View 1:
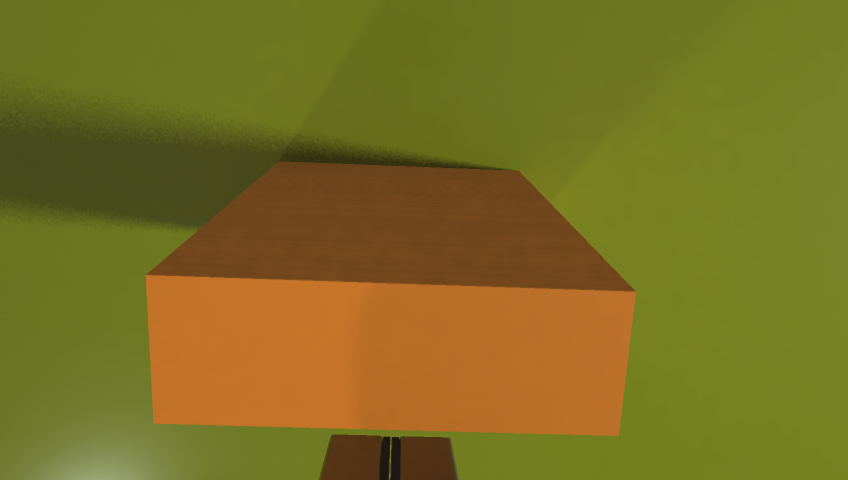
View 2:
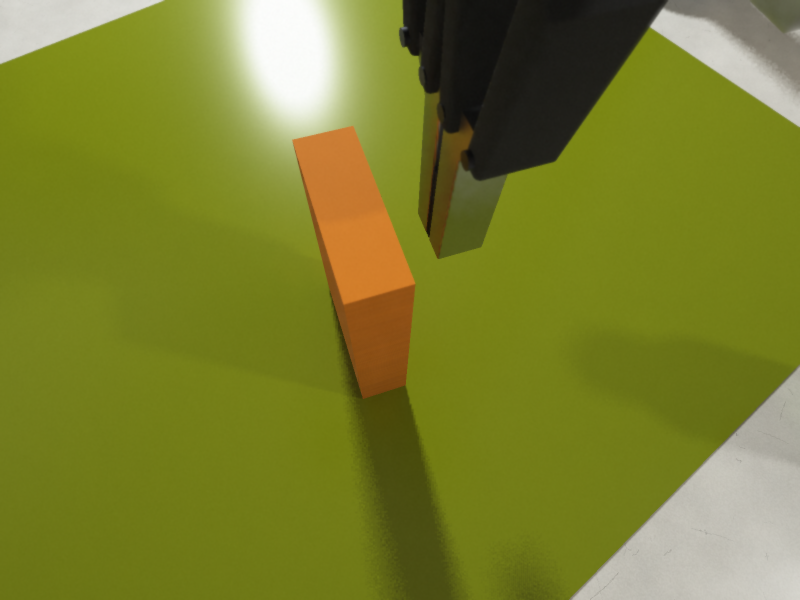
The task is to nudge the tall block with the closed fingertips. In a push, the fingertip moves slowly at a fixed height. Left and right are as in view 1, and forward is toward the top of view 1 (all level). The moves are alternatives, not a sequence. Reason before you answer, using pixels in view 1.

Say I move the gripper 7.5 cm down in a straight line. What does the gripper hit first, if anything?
Path of the gripper's tip: (389, 478) to (395, 324)
Height above the table: 6.9 cm to -0.6 cm
After 6.9 cm, a finger hits the table at (399, 303).
Answer: The table

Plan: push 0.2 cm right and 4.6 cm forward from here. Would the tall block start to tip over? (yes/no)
Center of mass: (395, 255)
Path: (389, 478) to (398, 221)
The push is 6.9 cm up, and the edge of the base is 1.0 cm past the center of mass.
Tipping takes table friction over about 0.1, and most tables have more.
Answer: yes
